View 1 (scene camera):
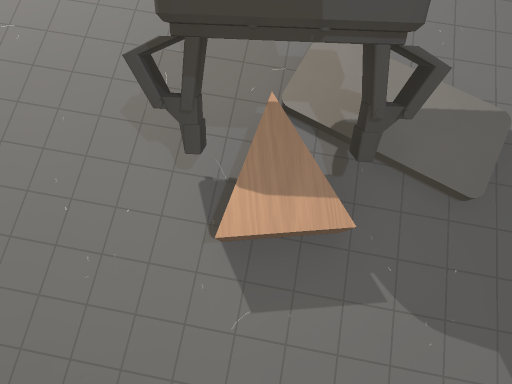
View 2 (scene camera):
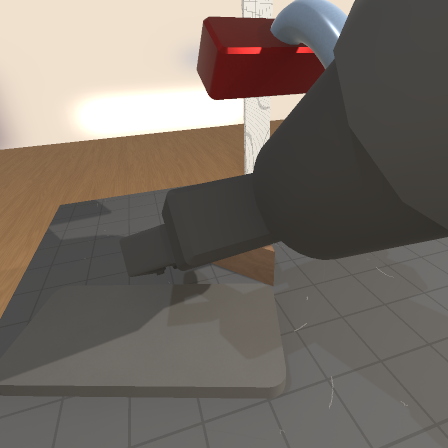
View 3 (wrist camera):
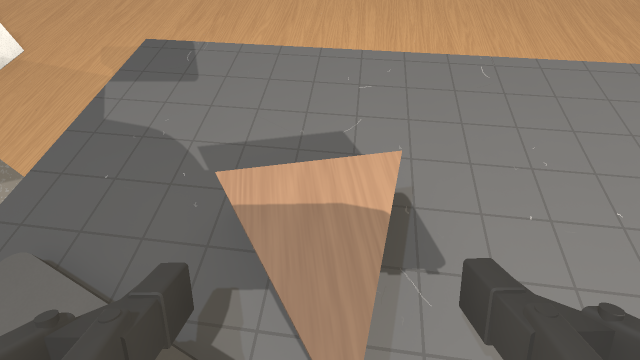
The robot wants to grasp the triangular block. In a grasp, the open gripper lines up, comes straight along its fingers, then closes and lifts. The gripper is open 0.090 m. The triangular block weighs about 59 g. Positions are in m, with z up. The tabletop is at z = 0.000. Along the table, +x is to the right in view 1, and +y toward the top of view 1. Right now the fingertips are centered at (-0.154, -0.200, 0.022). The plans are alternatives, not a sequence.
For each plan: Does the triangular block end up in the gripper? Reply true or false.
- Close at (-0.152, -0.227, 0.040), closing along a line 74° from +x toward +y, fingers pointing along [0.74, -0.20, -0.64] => false
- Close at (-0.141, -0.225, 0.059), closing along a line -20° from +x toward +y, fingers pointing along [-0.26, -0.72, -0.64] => false
